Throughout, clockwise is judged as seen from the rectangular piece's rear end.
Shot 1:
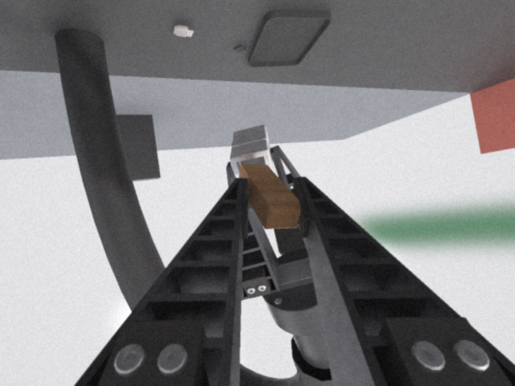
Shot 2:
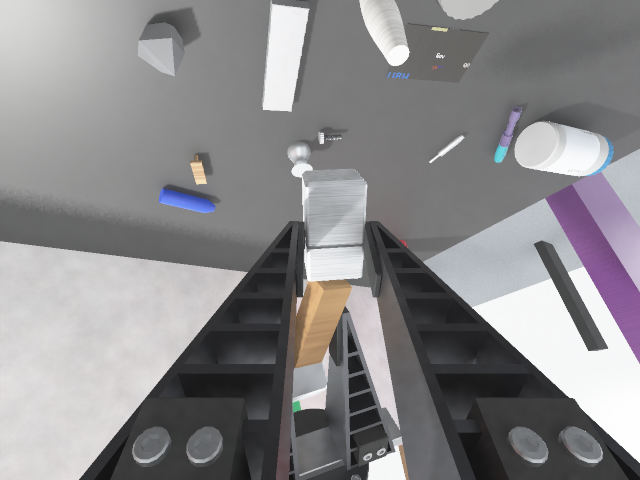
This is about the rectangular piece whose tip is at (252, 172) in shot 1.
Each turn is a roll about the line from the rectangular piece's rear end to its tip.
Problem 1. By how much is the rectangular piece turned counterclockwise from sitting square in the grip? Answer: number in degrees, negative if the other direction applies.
-10
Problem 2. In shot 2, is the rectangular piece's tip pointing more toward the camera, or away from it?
toward
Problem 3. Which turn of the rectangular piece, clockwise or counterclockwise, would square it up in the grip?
counterclockwise
